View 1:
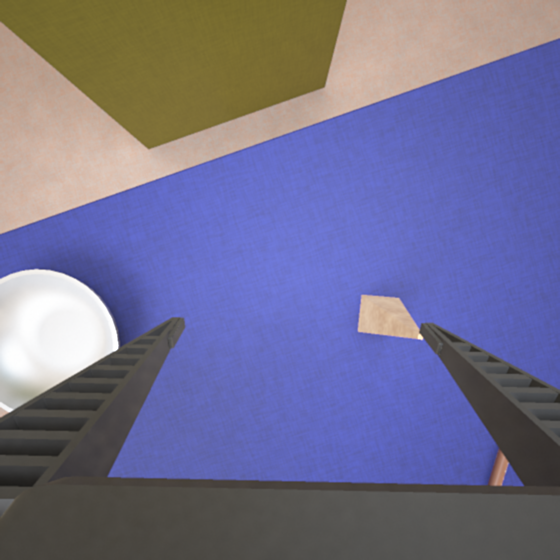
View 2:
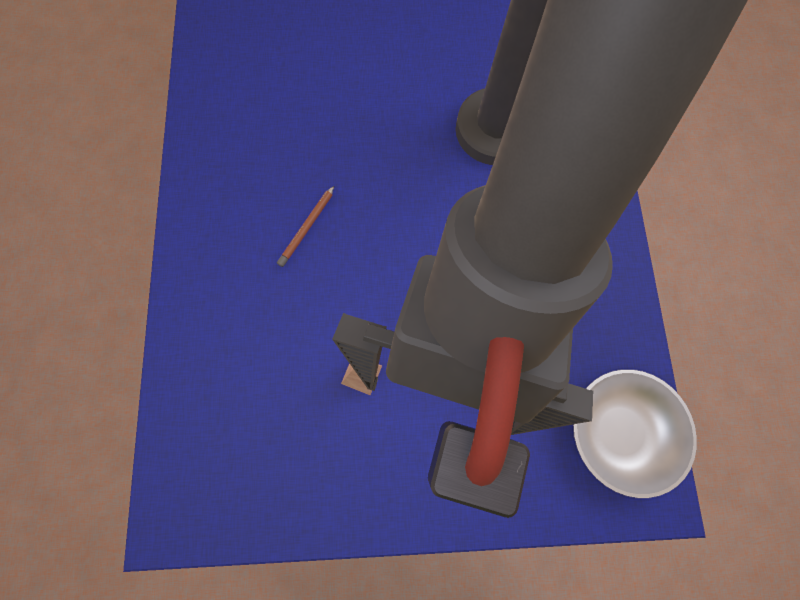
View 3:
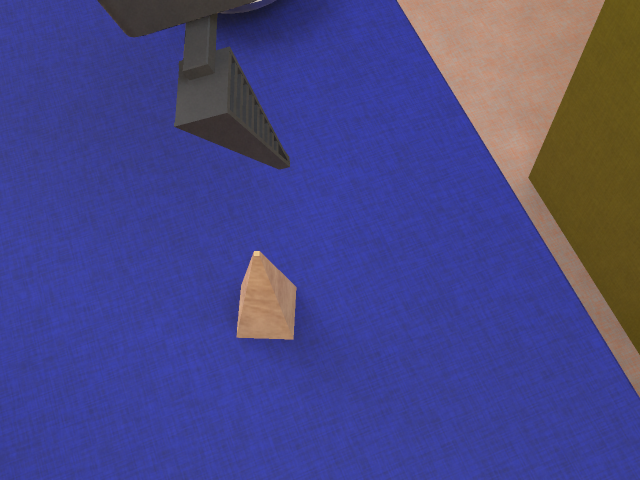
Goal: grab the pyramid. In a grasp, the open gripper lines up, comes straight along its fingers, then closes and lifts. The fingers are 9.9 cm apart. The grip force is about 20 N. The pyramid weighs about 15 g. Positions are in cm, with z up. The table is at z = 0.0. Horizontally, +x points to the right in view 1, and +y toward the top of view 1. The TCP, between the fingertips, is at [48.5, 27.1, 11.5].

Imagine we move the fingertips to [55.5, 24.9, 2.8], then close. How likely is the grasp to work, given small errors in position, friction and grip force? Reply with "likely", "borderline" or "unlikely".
likely
